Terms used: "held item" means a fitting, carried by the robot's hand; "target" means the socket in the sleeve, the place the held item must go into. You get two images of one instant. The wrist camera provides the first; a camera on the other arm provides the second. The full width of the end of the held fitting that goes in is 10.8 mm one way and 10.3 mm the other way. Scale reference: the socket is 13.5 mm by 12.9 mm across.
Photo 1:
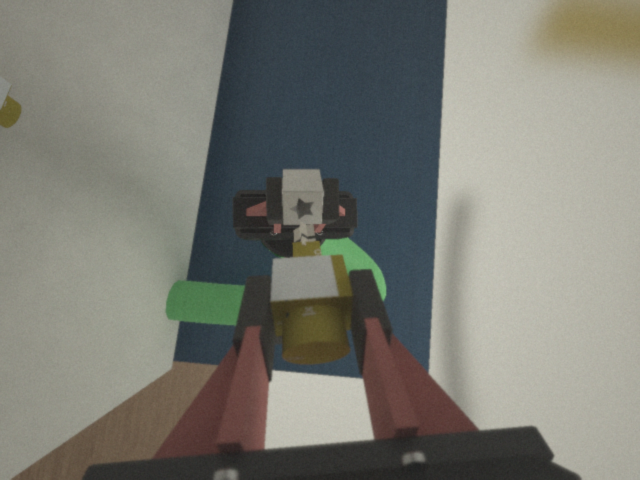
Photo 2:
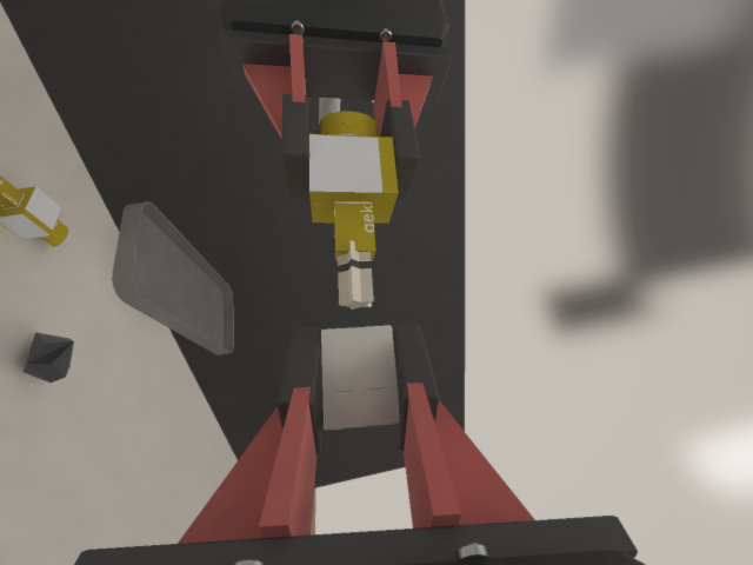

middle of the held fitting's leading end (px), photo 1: (304, 229)
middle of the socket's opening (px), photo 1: (302, 208)
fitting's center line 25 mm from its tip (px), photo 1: (307, 259)
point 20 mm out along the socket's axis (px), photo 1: (304, 231)
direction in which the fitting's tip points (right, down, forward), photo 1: [-0.10, -0.58, 0.81]
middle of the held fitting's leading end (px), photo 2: (357, 304)
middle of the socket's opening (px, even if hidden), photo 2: (356, 332)
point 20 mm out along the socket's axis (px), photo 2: (352, 274)
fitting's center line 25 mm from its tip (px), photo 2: (354, 232)
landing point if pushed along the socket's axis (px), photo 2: (359, 328)
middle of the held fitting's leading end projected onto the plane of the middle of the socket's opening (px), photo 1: (303, 221)
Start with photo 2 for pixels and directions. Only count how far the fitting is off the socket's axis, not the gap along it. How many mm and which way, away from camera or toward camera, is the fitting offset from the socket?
8 mm toward the camera.
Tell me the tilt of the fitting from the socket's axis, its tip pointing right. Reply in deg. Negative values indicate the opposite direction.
-1
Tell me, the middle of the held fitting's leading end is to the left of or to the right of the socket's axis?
right
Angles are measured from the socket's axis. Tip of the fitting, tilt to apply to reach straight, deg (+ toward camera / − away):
-2°
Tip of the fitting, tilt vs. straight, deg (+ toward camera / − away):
2°
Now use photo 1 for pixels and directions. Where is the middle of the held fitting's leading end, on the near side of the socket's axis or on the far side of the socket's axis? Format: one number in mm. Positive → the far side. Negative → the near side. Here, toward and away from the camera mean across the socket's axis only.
8
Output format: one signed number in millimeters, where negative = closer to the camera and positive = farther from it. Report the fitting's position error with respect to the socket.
8
